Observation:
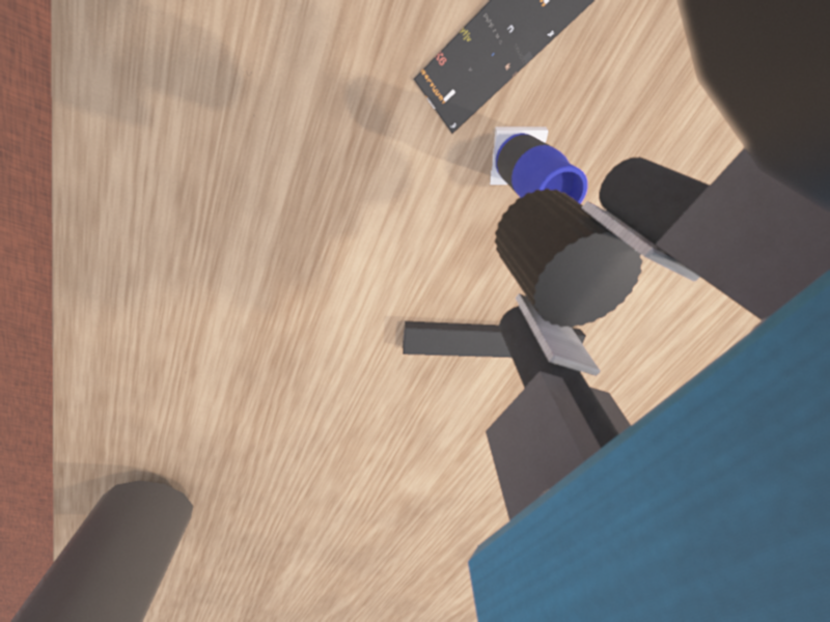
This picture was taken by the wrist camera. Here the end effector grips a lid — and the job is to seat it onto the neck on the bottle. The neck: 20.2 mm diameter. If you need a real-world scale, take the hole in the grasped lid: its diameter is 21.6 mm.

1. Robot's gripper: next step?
Tilt the lid's rear end 2° left, pivoting on its leading end. Shift the lid 22.3 mm right and 0.9 mm up in the image. Then guide it straight on.
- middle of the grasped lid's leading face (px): (536, 231)
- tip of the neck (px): (562, 193)
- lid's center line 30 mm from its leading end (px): (584, 281)
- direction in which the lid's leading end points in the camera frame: [-0.14, -0.60, 0.79]
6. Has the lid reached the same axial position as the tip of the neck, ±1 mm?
no
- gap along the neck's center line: 32.2 mm
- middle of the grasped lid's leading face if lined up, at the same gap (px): (604, 226)
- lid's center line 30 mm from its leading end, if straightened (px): (579, 281)
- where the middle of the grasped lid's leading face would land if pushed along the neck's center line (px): (506, 197)
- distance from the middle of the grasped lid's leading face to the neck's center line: 22.3 mm
